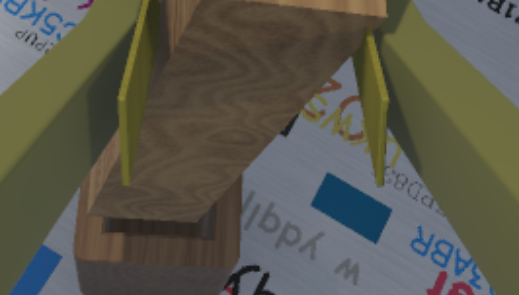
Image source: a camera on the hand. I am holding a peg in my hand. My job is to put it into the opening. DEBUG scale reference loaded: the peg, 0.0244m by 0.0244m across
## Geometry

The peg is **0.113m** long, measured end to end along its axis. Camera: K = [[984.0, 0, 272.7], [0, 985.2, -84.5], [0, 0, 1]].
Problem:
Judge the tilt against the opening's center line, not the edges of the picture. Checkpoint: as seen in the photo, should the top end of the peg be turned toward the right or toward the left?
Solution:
left

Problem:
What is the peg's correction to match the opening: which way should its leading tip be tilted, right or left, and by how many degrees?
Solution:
Right, 8.4 degrees

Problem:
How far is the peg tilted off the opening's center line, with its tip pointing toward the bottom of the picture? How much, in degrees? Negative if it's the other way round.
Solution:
+0.7

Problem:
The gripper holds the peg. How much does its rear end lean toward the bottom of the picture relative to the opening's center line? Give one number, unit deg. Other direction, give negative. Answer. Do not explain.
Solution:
-0.7

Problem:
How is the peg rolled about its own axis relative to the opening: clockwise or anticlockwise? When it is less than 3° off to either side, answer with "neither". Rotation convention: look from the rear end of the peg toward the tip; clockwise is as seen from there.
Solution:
neither

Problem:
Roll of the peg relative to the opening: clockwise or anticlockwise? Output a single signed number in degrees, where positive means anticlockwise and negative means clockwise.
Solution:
+1.5
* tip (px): (145, 164)
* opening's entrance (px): (162, 180)
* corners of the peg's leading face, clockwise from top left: (96, 108), (199, 117), (196, 222), (86, 215)
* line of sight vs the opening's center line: 14.9°
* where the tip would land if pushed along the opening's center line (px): (144, 177)
